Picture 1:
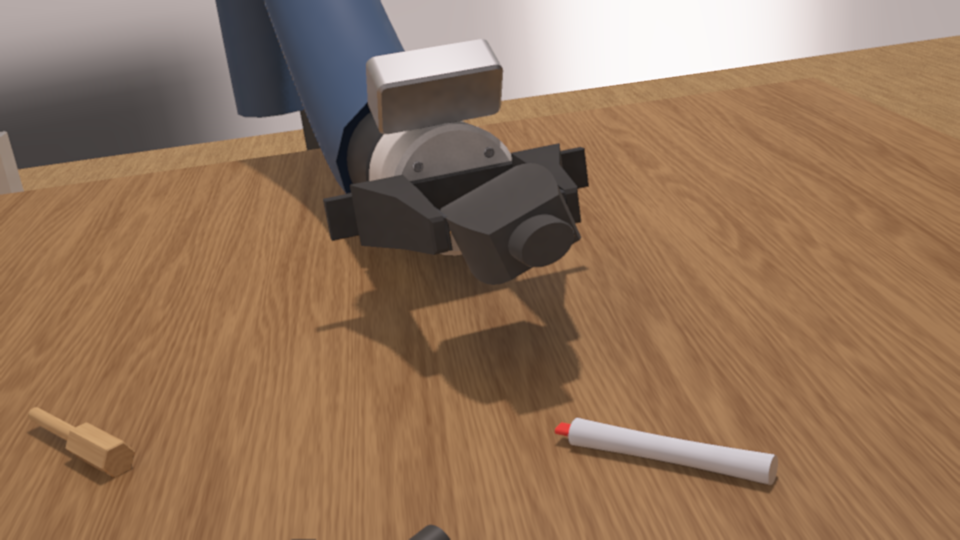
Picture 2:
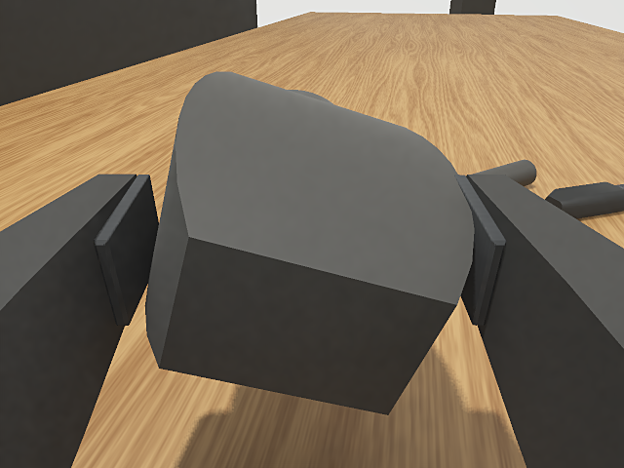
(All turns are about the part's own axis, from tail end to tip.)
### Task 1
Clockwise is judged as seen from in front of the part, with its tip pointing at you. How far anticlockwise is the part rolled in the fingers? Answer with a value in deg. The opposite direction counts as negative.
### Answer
17.8

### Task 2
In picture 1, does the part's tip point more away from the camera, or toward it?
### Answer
Toward

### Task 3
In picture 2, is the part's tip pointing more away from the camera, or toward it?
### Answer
Away

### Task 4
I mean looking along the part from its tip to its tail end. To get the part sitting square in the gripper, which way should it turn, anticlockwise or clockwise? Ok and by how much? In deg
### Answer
Clockwise, 17.8°

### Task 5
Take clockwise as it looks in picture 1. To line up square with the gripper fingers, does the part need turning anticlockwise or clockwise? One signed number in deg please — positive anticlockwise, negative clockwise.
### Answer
-17.8
